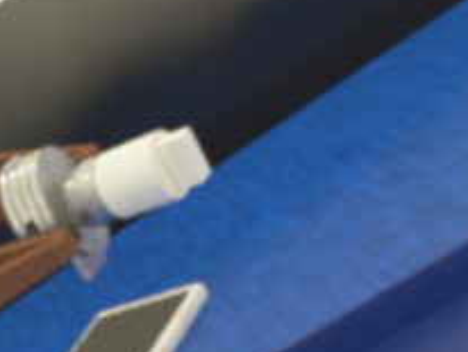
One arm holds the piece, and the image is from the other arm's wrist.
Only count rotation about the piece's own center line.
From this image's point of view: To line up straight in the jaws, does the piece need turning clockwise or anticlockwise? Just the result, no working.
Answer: anticlockwise
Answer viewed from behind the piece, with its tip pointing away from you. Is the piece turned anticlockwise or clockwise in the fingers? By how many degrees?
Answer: anticlockwise, 19°
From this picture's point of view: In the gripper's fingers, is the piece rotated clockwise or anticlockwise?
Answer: clockwise
